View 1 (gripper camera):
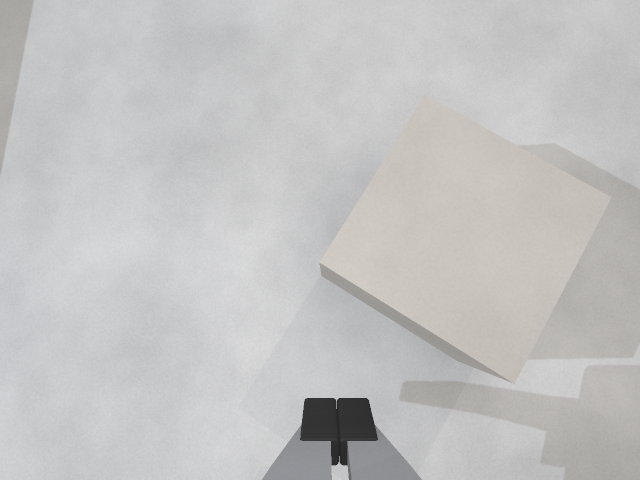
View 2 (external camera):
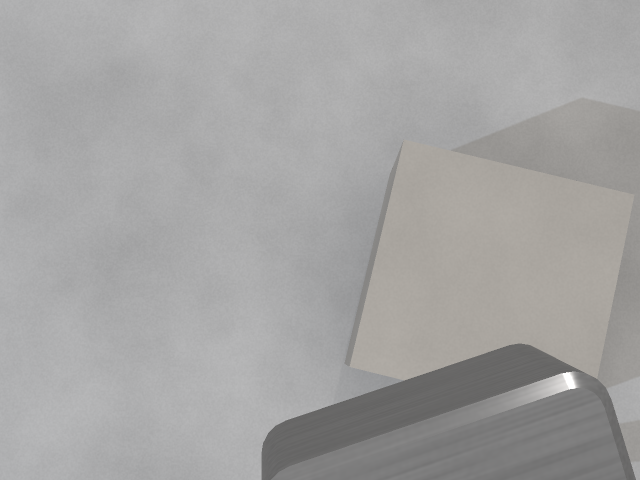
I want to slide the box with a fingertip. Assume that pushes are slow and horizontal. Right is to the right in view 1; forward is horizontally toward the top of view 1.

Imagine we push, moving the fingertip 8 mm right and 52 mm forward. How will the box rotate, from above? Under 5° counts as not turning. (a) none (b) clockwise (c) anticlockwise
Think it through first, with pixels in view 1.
The push goes from [336, 408] to [357, 263].
In view 1, it goes mostly up.
The center of mass is at [442, 243].
The push's line passes left of the center of mass.
Pushing up, left of the center of mass, turns it clockwise.
Answer: b

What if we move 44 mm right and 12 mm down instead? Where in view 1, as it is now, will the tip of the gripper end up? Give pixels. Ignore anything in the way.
[450, 401]

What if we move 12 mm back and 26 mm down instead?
[335, 424]

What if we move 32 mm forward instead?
[335, 315]

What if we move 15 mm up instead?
[337, 421]

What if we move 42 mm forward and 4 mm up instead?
[336, 288]

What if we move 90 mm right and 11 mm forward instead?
[591, 377]

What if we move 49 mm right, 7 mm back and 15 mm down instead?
[462, 419]
